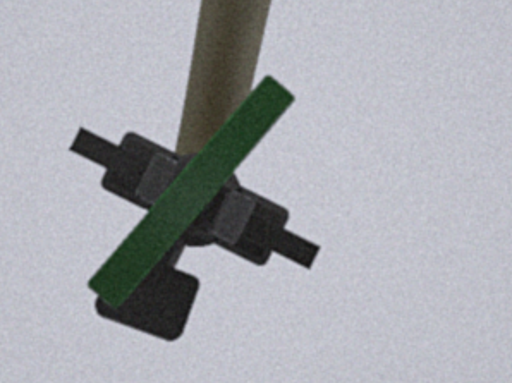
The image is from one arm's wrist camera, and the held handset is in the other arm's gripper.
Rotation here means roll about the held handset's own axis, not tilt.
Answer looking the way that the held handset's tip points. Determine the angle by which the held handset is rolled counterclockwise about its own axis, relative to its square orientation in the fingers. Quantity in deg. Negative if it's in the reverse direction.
14
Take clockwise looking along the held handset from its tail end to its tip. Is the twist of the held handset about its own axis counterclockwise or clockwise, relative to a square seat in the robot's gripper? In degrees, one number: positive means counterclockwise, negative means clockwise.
14
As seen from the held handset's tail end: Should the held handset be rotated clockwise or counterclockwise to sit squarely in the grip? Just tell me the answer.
Clockwise
